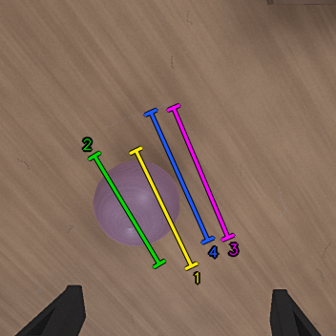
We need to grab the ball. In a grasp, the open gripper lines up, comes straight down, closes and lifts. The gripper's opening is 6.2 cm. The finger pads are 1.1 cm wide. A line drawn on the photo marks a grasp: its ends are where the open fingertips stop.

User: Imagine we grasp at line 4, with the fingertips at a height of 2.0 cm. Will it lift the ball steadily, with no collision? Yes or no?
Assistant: No
